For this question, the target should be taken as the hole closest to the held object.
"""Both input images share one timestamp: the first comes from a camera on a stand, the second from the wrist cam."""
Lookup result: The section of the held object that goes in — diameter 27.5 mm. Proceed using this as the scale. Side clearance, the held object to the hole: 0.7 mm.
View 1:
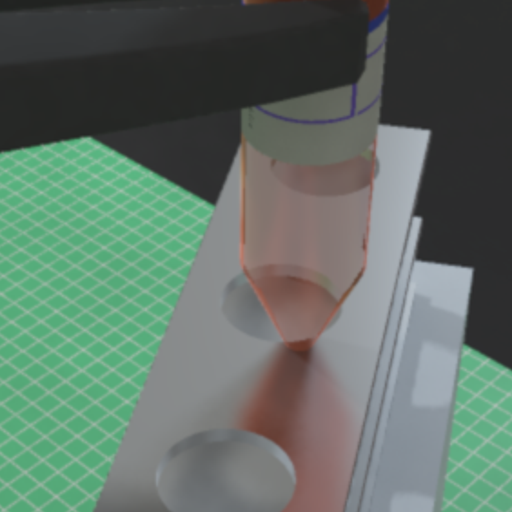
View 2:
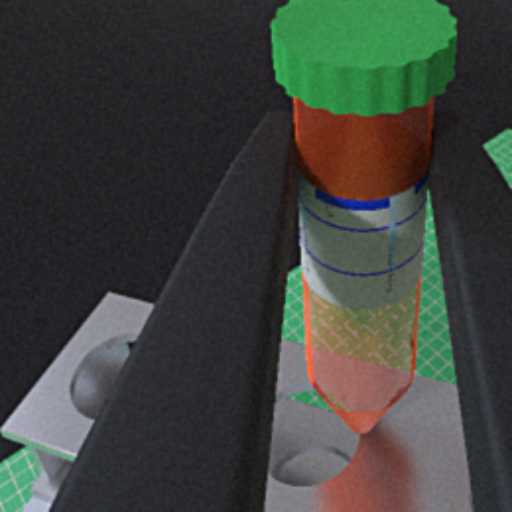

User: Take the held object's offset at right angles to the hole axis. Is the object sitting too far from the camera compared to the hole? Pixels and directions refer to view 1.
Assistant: No
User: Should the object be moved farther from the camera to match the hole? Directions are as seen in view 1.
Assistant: Yes
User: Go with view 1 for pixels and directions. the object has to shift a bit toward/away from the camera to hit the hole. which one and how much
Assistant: away, 14.1 mm
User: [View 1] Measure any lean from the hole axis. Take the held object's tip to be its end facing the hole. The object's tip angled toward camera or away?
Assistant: away
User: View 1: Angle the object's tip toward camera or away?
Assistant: toward
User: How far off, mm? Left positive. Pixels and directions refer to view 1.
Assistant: -4.4 mm
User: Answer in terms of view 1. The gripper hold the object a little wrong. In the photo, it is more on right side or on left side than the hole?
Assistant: Right side
